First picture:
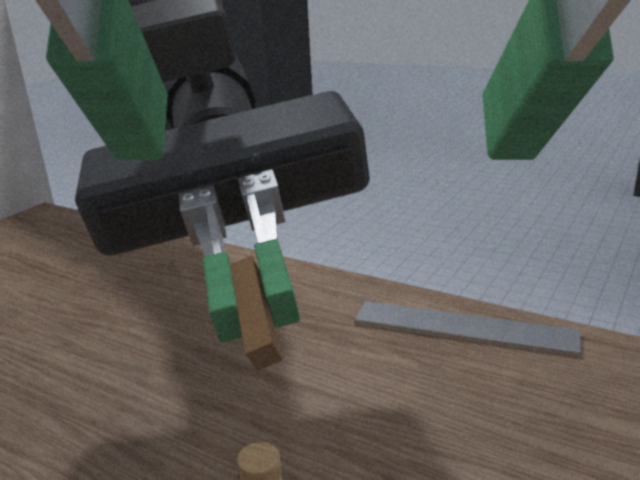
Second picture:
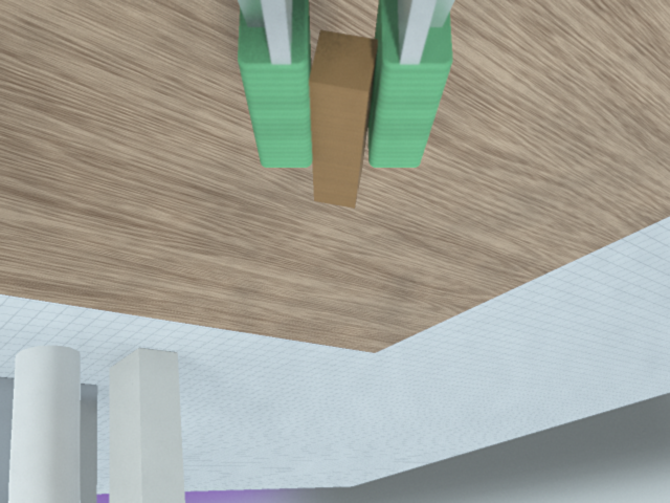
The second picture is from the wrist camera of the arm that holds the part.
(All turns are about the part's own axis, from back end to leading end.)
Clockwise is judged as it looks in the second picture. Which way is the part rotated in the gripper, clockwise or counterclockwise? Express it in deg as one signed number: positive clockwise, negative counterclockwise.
11

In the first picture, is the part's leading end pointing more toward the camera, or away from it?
toward

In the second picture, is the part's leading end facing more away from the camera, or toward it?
away

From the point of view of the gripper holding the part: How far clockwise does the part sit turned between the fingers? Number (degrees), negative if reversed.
11

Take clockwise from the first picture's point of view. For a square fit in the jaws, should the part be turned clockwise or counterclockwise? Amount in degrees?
clockwise, 11 deg
